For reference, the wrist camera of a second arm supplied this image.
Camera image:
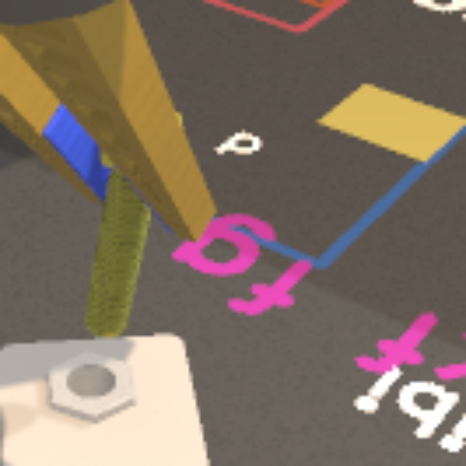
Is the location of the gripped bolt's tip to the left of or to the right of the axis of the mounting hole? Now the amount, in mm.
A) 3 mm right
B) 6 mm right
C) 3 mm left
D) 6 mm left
A

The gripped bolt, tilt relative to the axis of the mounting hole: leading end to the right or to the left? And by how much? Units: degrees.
8 degrees left

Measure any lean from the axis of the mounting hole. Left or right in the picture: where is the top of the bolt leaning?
Right

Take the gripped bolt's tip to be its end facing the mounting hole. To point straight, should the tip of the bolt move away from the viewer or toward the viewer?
toward

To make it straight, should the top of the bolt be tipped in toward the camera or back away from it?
It should be tipped 8 degrees back away from the camera.

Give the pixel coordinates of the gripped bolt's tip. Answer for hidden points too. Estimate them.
(105, 322)

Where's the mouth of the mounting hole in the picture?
(91, 381)

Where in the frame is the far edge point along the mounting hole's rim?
(91, 364)

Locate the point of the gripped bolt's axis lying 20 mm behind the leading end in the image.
(120, 243)

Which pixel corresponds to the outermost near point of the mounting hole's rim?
(91, 398)

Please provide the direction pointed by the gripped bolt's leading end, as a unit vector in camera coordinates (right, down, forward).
[-0.19, 0.67, 0.71]

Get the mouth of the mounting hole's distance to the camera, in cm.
23.4 cm

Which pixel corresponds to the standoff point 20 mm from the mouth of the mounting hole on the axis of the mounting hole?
(90, 295)

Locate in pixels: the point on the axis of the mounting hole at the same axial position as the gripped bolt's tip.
(90, 332)

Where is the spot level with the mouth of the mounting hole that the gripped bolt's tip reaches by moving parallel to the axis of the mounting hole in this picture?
(105, 371)
